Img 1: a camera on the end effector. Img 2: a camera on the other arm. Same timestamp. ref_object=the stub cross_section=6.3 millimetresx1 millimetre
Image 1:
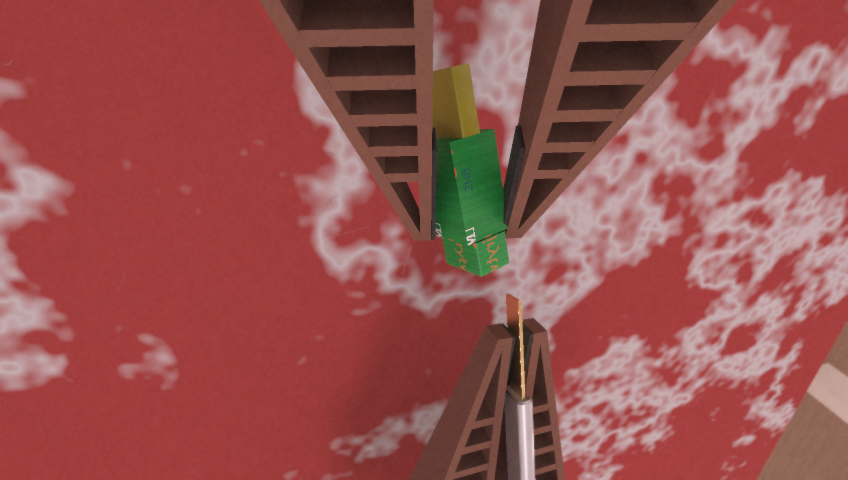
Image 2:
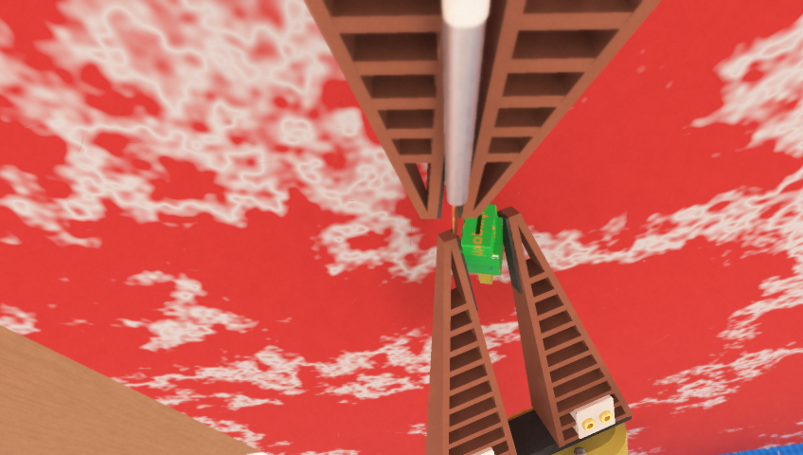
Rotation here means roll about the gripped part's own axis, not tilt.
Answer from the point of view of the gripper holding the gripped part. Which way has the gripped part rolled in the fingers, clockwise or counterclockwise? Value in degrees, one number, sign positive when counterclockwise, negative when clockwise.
32
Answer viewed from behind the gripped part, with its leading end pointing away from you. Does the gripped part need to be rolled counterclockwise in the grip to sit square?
No
